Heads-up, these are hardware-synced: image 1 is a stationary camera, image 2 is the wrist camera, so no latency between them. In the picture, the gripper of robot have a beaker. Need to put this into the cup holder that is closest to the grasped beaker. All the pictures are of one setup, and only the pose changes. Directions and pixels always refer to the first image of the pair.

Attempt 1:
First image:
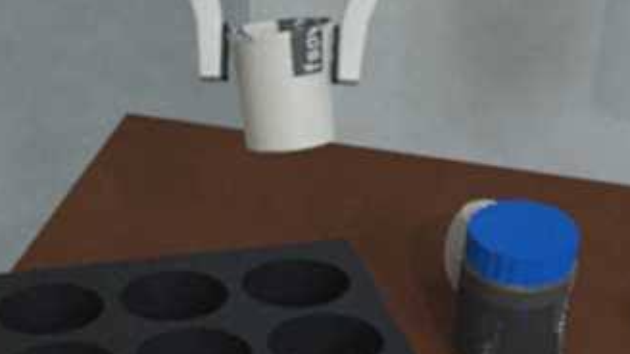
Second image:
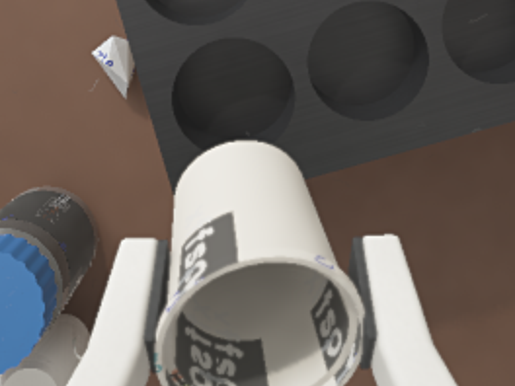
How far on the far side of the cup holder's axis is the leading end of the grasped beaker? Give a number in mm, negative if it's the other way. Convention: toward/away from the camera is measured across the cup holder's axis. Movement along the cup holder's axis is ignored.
7.8
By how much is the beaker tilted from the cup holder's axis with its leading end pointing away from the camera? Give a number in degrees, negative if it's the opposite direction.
-10.5
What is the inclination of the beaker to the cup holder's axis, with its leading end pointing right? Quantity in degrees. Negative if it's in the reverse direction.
5.4
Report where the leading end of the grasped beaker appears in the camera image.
(290, 141)

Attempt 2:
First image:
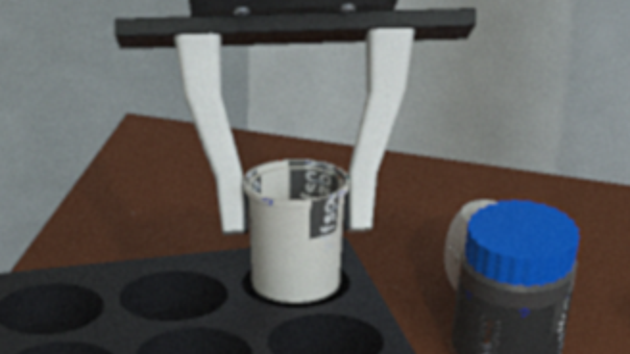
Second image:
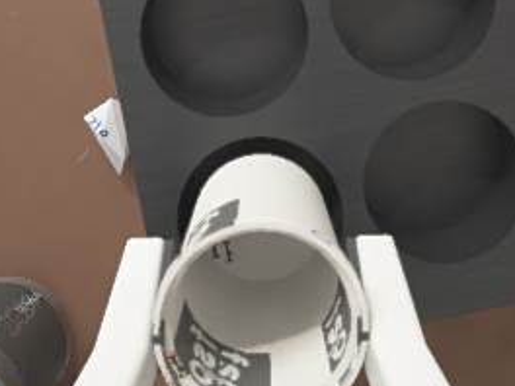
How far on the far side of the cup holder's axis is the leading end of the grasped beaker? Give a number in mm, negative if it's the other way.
0.0
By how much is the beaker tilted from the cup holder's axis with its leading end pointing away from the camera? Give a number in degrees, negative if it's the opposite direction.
0.0
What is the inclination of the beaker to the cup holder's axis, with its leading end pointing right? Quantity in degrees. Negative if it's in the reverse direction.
0.0
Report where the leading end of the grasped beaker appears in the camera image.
(295, 282)

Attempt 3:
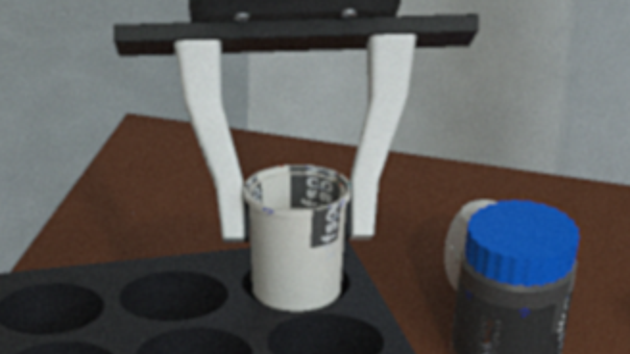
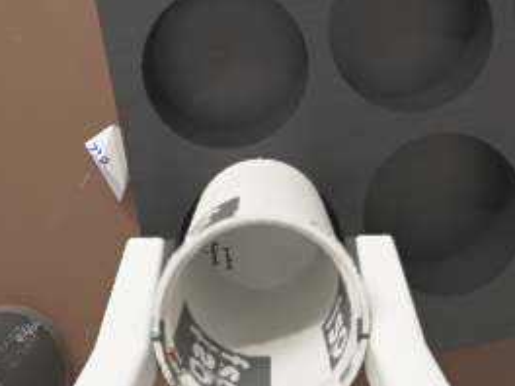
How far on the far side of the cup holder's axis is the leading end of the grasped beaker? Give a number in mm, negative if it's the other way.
-6.1
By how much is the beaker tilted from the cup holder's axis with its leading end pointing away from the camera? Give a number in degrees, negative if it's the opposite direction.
2.0
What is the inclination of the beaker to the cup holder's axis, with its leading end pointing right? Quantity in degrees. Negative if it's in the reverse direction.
-0.1
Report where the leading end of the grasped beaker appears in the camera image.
(296, 288)

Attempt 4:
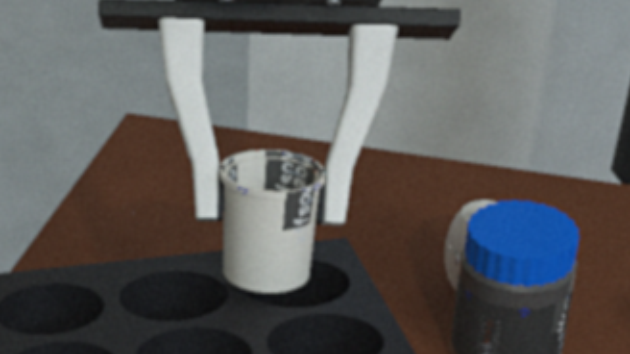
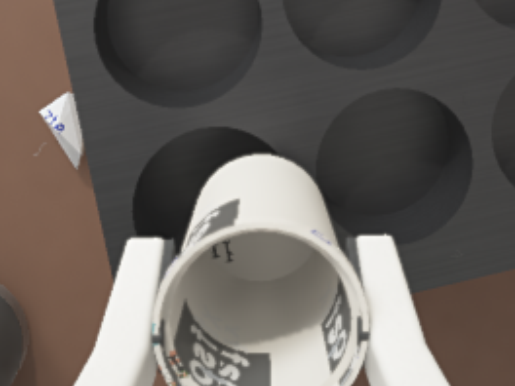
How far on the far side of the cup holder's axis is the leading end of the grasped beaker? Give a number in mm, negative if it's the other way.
1.4
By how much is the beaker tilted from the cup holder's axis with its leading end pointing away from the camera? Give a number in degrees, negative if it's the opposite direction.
0.6
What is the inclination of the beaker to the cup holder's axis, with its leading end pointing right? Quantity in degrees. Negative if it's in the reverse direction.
-3.6
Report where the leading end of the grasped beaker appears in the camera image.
(266, 272)
